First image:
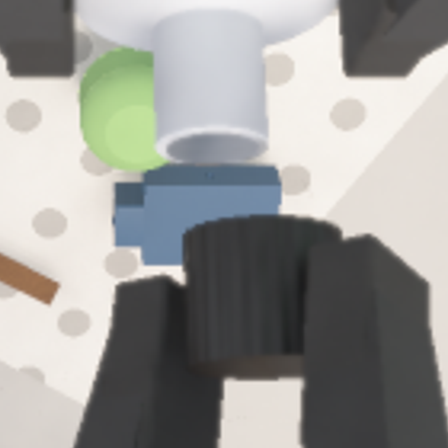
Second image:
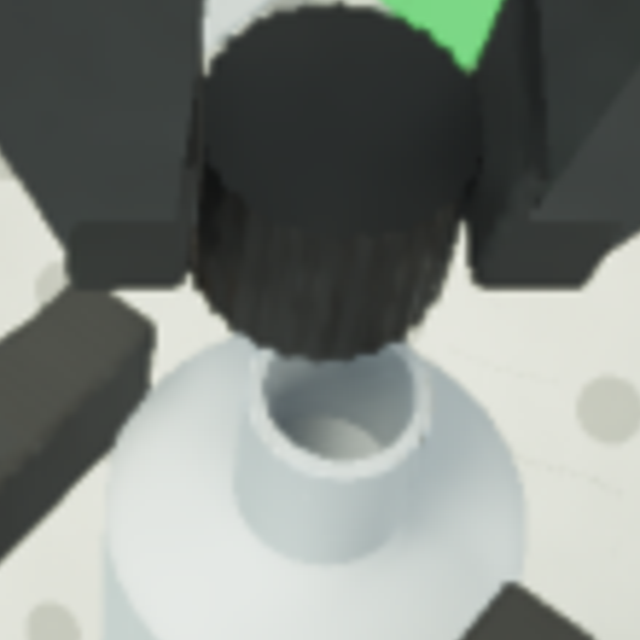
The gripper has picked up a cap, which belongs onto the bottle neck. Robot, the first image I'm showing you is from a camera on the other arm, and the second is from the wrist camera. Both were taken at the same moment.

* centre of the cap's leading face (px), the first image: (261, 234)
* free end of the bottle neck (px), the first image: (212, 148)
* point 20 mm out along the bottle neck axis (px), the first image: (218, 296)
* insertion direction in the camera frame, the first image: [0.00, -0.92, 0.39]
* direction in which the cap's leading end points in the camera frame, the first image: [0.00, -0.93, 0.37]
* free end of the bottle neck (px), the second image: (339, 392)
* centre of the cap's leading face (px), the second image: (316, 245)
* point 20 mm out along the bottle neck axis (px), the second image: (365, 265)
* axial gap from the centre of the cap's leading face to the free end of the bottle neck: 0.0108 m
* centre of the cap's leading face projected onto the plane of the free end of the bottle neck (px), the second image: (304, 313)
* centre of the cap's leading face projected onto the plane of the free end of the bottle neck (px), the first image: (257, 158)
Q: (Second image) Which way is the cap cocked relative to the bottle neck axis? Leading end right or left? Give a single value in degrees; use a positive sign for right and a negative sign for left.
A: -1
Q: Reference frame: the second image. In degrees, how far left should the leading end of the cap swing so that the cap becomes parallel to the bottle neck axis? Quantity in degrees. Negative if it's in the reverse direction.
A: -1
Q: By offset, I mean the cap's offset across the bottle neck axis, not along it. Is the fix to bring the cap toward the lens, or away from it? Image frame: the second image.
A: Toward the lens, 6.6 mm.
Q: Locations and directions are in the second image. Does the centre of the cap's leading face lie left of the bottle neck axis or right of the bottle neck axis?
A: left
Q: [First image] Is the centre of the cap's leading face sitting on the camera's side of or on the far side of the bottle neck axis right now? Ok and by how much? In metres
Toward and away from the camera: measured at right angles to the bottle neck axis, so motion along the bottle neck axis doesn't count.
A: far side, 0.0048 m
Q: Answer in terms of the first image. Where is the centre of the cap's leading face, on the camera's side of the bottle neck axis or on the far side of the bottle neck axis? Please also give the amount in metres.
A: far side, 0.0048 m
